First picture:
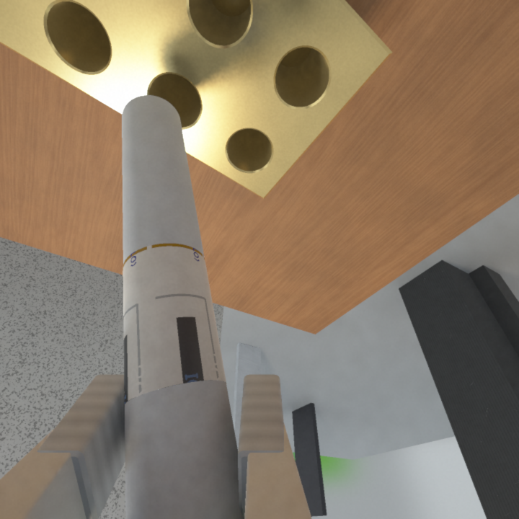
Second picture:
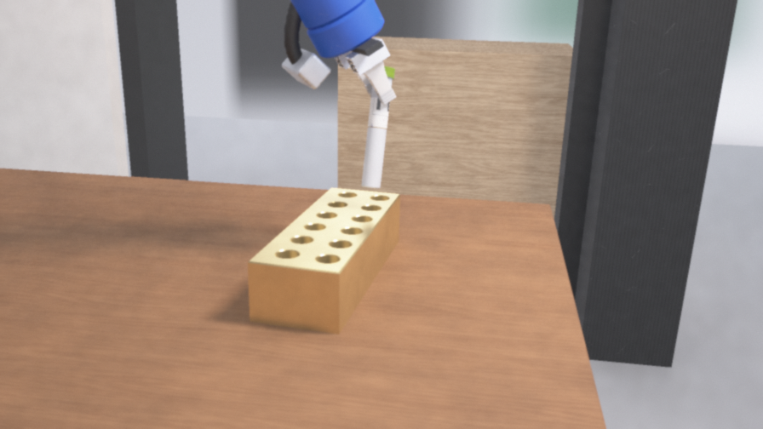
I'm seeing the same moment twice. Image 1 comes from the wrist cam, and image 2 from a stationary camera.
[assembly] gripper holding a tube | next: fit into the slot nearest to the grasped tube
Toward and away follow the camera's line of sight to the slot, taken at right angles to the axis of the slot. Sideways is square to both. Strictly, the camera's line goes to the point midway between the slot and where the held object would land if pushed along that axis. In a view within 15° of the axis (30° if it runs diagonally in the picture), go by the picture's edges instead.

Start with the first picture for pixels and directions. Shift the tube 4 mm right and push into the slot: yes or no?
No. Swing the tube's tail end 18 degrees left, pivoting on its leading end. Then make that move, and guide it straight in.
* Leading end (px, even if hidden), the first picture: (152, 120)
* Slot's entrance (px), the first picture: (175, 102)
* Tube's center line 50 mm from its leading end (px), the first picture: (163, 244)
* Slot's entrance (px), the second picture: (371, 207)
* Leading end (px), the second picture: (370, 187)
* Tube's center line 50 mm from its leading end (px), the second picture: (376, 135)
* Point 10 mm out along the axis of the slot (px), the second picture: (371, 198)
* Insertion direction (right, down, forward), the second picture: [-0.02, 0.94, 0.33]
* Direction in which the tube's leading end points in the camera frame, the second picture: [-0.11, 0.99, 0.04]
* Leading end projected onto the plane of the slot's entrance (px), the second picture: (370, 209)
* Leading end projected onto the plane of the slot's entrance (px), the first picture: (165, 96)
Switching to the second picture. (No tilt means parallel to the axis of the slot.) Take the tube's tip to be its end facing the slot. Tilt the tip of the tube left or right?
Right
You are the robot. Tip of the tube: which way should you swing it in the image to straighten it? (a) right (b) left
a
